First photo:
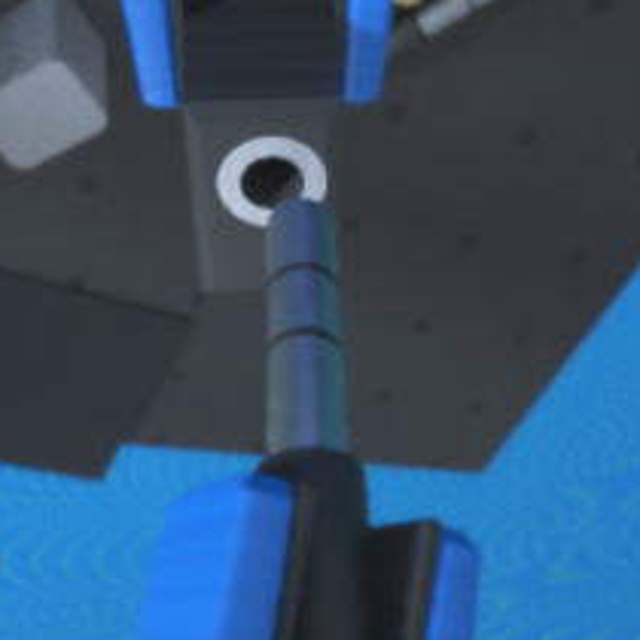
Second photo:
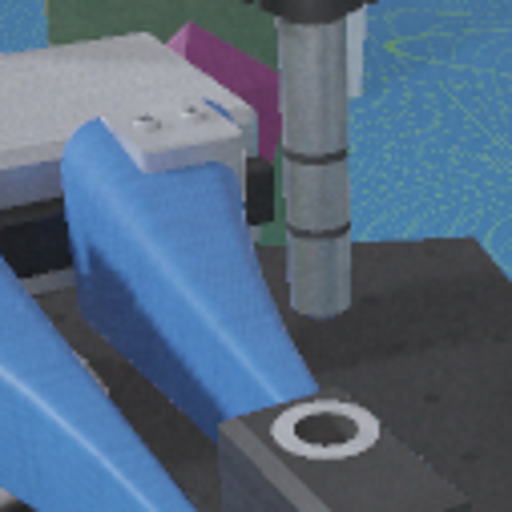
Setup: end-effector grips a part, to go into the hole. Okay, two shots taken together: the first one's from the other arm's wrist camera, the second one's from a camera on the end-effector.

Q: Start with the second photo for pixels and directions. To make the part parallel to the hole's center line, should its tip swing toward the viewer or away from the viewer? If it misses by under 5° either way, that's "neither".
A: neither

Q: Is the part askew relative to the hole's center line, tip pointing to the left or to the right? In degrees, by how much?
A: Right, 1°

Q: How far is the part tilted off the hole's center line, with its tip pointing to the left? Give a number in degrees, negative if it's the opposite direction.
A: -1

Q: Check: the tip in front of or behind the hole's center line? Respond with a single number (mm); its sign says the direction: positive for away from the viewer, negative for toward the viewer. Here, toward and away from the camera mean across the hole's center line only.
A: +5.8

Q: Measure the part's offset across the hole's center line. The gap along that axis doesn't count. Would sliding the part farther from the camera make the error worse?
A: Yes
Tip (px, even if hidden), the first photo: [300, 217]
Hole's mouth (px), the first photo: [272, 183]
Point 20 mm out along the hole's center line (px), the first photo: [277, 330]
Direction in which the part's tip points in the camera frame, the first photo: [-0.02, -0.88, 0.48]
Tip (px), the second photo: [321, 310]
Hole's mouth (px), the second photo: [326, 429]
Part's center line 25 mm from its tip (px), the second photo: [313, 61]
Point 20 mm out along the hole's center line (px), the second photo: [324, 250]
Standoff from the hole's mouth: 10.9 mm
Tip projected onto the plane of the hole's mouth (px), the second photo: [322, 401]
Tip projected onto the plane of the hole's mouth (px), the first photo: [296, 140]
